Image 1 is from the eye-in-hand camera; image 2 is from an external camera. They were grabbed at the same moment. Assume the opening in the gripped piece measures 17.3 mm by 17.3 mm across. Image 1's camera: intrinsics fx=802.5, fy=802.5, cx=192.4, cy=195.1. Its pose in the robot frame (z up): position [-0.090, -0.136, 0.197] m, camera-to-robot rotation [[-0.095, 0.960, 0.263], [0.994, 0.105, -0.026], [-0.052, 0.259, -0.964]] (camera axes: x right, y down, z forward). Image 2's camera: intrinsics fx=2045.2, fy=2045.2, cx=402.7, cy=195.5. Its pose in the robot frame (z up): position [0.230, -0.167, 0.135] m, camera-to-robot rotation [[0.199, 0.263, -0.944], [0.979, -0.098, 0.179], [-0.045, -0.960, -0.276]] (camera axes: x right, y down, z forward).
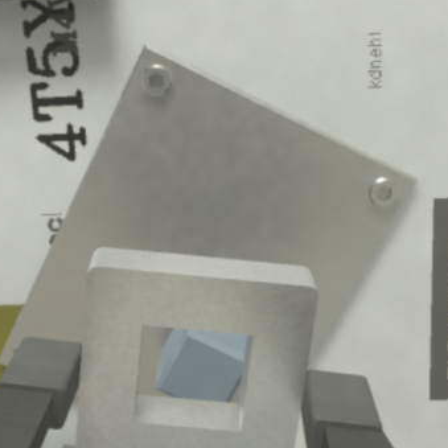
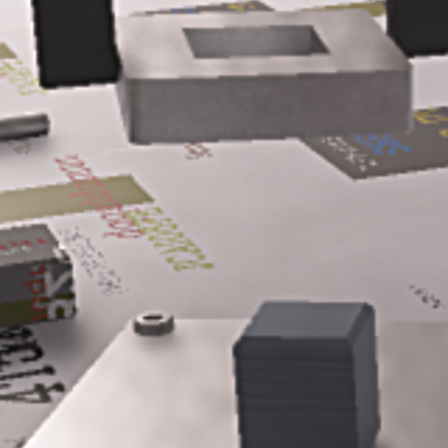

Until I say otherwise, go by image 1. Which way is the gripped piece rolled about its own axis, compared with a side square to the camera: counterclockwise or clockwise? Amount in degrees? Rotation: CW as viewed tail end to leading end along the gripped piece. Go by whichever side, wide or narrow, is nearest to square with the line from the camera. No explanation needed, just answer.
clockwise, 5°
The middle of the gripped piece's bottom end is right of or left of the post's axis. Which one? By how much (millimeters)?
left, 2 mm
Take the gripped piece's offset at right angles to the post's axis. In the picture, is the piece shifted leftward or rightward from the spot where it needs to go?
It's shifted leftward.
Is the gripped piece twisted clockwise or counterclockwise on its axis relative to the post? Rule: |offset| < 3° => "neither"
counterclockwise
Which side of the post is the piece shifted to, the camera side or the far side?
The camera side, 17 mm.
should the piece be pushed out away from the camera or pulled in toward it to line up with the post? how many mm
pushed out away from the camera, 17 mm
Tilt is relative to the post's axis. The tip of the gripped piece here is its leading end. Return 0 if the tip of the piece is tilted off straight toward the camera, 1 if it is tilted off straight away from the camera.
0
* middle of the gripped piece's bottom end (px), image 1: [192, 353]
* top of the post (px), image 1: [203, 376]
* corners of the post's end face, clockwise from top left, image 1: [188, 335], [246, 363], [217, 415], [159, 388]
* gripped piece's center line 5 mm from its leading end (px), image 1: [192, 368]
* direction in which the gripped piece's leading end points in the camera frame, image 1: [0.00, -0.30, 0.95]
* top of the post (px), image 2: [304, 318]
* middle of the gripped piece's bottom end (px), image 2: [255, 103]
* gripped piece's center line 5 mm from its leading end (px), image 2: [255, 66]
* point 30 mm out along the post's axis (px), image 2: [290, 87]
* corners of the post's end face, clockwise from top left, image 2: [265, 301], [364, 302], [346, 337], [241, 336]
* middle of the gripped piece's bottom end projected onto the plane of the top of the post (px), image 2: [267, 280]
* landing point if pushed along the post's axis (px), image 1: [199, 298]
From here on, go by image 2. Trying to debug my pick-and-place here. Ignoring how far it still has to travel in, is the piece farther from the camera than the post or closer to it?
Farther
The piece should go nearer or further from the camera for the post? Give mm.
Nearer, 16 mm.
